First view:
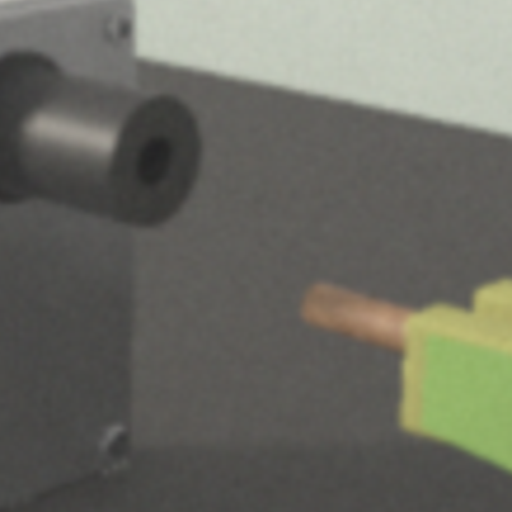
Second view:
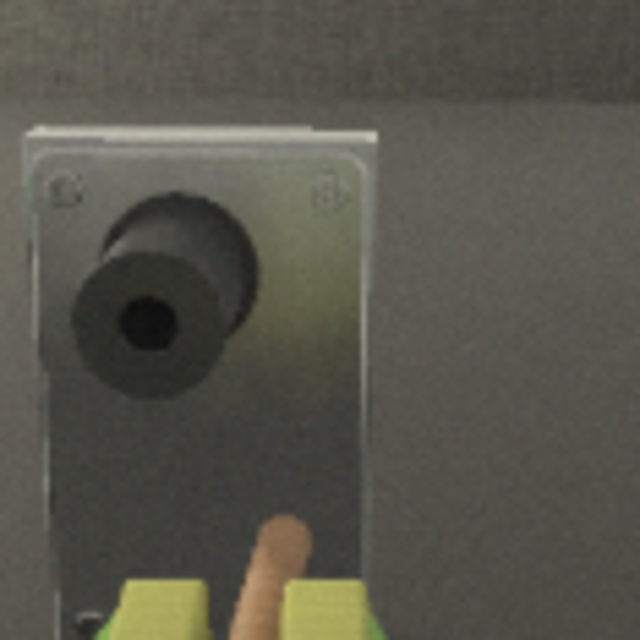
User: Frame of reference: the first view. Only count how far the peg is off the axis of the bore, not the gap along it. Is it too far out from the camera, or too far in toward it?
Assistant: Too far out from the camera, 23.5 mm.
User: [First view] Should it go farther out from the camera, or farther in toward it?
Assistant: Farther in toward the camera, 23.5 mm.
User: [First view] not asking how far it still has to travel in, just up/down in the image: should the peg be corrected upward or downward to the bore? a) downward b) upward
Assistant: b
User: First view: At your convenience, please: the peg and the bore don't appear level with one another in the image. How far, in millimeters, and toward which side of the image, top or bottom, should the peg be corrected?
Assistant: Toward the top, 13.2 mm
